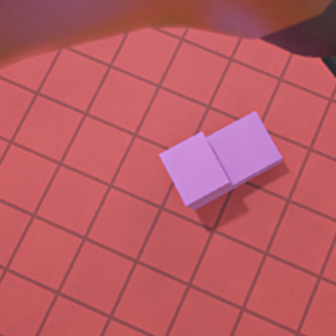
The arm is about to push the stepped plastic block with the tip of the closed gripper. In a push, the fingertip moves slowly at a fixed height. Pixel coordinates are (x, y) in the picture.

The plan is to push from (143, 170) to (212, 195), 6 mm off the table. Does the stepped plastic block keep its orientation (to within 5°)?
No.
